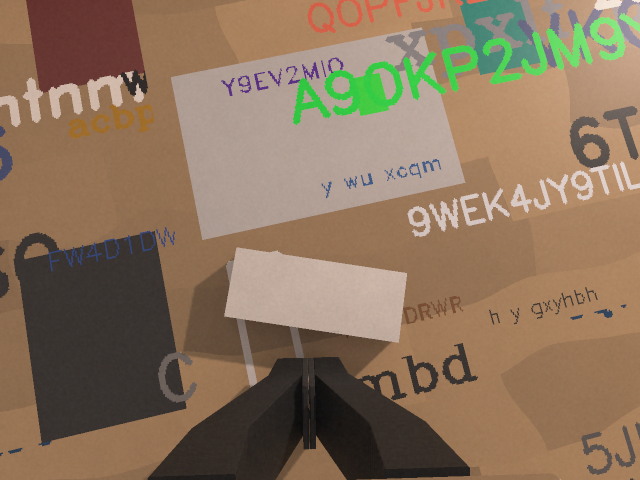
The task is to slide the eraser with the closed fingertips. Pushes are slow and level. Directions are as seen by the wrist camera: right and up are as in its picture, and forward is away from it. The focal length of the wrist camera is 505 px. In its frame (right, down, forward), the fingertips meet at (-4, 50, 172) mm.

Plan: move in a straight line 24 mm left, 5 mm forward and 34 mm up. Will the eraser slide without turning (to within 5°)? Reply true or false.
false
